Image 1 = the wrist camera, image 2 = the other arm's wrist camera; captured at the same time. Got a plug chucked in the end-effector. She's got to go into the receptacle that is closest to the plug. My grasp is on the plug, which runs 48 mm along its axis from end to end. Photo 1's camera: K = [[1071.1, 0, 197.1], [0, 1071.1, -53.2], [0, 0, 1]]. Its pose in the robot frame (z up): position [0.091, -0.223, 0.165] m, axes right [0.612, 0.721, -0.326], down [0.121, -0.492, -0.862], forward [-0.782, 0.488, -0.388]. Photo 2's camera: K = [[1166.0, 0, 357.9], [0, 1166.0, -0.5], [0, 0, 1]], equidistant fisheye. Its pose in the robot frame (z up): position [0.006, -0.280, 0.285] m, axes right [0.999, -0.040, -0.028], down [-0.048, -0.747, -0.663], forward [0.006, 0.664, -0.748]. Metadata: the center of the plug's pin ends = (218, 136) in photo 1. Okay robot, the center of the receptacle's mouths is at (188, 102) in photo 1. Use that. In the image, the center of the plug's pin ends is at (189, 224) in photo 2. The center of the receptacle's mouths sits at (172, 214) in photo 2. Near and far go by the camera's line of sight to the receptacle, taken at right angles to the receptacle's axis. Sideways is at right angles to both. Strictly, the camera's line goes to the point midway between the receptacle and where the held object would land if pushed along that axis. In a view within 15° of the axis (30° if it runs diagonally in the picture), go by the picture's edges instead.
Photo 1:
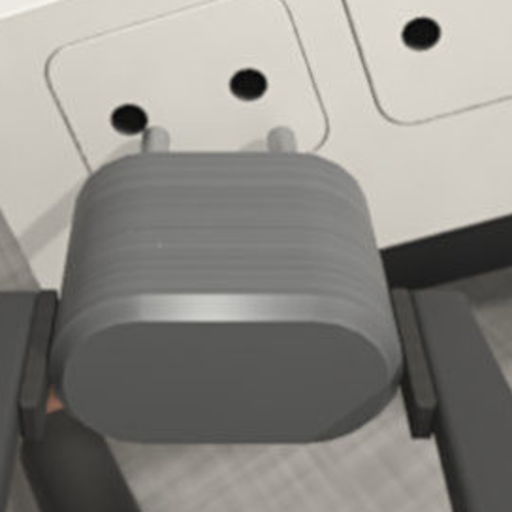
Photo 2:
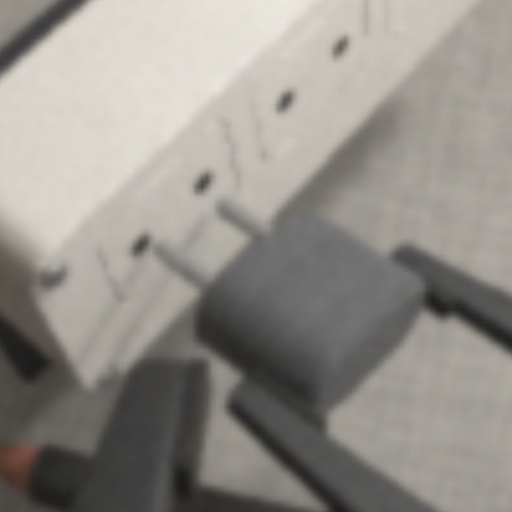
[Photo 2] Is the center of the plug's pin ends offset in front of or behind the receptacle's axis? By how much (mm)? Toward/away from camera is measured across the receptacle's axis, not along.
behind, 7 mm
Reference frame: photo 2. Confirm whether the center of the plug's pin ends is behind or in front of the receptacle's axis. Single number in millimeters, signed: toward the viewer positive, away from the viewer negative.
-7
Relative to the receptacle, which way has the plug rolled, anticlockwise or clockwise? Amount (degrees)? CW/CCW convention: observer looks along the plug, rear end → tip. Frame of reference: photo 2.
clockwise, 19°
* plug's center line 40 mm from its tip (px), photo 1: (224, 330)
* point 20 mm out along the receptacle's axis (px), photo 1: (187, 183)
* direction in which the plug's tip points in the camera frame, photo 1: [0.00, -0.41, 0.91]
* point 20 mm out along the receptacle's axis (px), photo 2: (245, 267)
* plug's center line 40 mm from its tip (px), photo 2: (339, 331)
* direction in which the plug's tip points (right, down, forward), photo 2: [-0.79, -0.45, 0.43]
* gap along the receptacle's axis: 1 mm
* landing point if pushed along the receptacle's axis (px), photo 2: (185, 221)
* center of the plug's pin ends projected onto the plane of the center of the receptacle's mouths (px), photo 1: (218, 131)
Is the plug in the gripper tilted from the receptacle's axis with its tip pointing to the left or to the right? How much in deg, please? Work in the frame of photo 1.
0°
